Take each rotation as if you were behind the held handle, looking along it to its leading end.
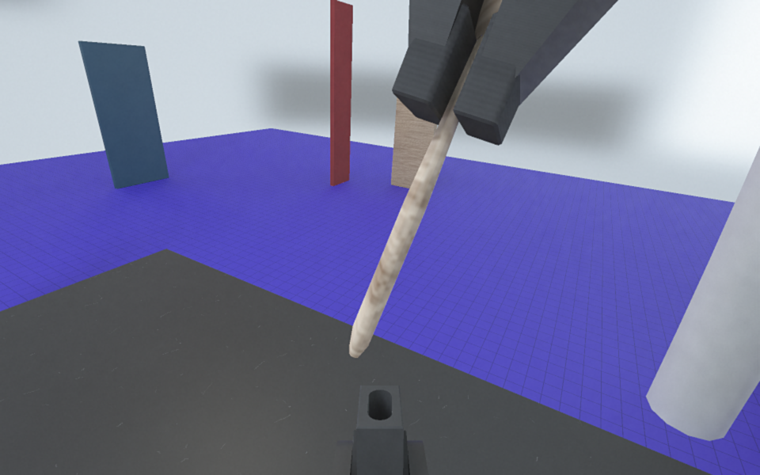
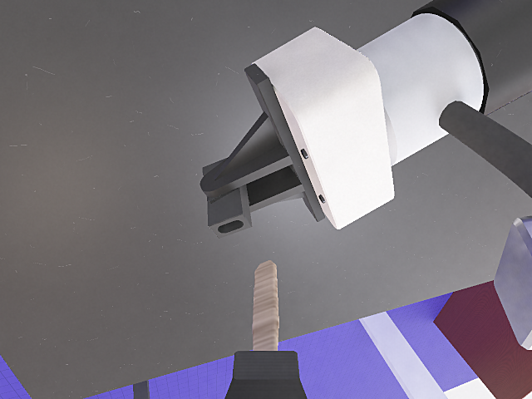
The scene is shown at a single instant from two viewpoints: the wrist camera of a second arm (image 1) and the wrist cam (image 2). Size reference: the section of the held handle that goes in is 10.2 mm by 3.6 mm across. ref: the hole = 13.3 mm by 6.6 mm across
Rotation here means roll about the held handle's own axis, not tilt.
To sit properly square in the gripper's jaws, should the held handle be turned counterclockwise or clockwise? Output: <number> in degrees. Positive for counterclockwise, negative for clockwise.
-27
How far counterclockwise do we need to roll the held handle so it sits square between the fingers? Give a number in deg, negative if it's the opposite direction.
-27
